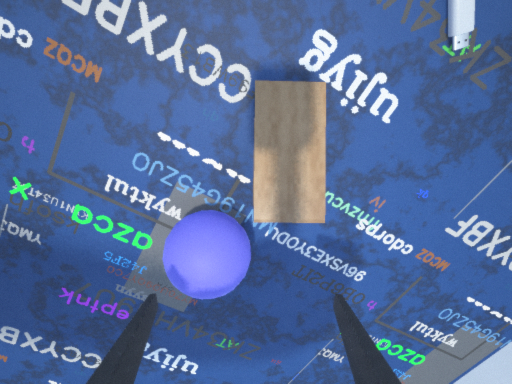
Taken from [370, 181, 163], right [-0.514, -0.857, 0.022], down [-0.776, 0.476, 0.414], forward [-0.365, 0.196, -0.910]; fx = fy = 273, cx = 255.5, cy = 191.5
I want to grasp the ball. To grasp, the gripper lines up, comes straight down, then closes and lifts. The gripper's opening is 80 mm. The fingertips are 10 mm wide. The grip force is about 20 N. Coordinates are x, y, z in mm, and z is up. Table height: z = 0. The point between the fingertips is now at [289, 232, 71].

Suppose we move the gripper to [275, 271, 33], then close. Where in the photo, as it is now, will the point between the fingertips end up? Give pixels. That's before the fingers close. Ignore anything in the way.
[206, 292]

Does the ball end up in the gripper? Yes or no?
No
